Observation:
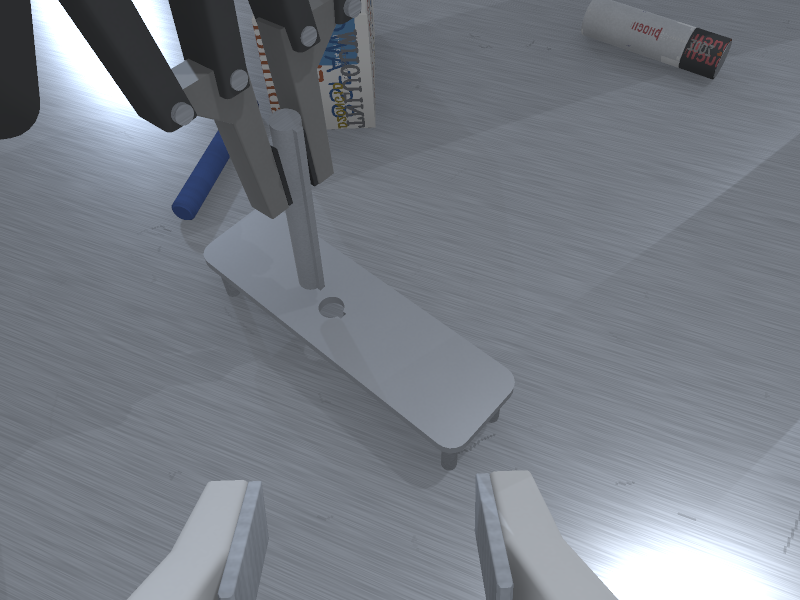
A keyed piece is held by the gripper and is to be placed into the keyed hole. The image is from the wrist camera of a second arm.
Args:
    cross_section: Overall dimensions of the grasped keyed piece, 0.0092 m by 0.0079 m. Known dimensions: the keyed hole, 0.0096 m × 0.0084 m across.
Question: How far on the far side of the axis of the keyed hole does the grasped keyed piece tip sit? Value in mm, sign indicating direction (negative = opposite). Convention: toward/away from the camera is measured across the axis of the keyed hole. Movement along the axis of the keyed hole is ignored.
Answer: 7.0
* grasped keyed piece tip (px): (311, 279)
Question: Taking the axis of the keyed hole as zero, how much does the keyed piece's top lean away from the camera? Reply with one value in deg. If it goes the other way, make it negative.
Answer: -2
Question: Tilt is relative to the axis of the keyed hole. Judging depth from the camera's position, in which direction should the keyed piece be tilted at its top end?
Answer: Away from the camera's position
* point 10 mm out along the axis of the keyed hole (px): (327, 288)
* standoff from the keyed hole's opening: 7.3 mm
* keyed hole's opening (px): (331, 307)
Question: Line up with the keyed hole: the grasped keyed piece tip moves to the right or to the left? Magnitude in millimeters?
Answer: right, 4.6 mm
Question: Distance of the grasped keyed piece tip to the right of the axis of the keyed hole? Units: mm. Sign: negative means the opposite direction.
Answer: -4.6
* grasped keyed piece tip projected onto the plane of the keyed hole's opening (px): (314, 293)
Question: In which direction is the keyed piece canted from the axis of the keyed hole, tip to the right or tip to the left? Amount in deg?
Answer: left, 2 degrees
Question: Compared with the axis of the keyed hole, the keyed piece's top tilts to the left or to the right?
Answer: right
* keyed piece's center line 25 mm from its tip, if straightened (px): (299, 227)
